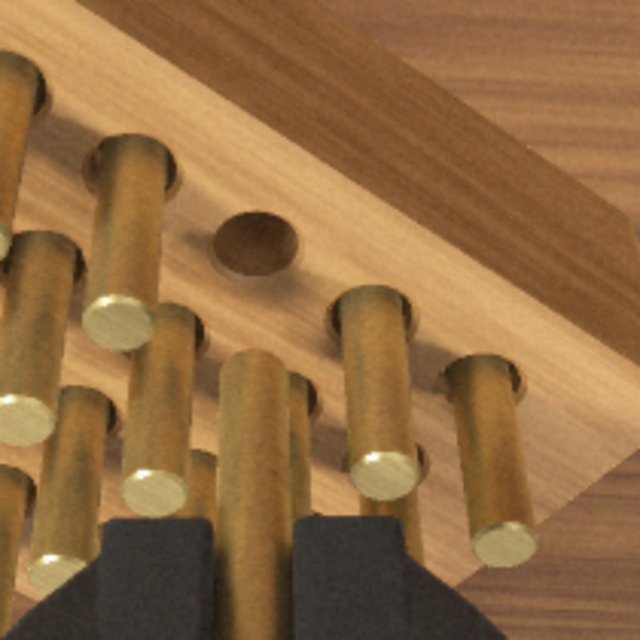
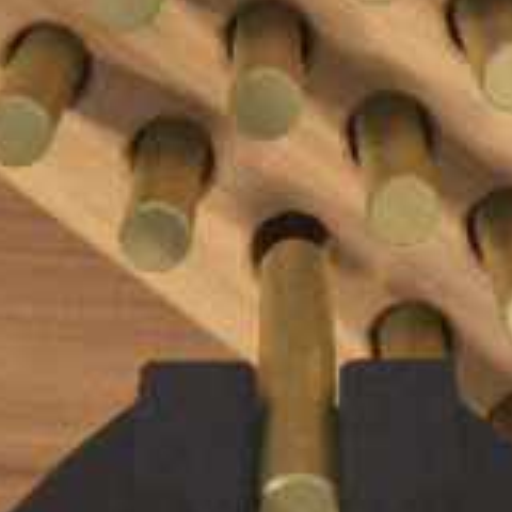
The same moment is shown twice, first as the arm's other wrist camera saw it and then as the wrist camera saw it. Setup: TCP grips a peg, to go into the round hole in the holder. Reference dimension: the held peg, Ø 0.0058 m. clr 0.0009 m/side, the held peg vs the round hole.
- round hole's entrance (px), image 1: (256, 248)
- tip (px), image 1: (253, 373)
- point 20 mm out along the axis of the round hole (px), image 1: (256, 407)
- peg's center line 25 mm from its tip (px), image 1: (253, 586)
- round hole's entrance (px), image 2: (292, 254)
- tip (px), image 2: (295, 269)
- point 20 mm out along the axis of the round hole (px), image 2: (293, 343)
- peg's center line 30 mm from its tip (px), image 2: (298, 470)
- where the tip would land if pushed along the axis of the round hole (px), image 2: (294, 218)
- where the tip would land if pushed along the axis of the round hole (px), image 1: (253, 277)

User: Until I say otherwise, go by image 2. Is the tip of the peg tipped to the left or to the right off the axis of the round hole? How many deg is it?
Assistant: 0°

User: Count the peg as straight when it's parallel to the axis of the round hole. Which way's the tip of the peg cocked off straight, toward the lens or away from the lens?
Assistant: Toward

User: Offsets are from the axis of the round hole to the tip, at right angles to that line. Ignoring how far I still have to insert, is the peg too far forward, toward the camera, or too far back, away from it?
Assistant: It's too far forward.

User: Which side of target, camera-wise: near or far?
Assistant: Near.

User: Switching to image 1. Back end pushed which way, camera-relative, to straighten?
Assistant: Away from the camera.

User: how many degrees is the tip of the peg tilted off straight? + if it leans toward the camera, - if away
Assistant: -6°
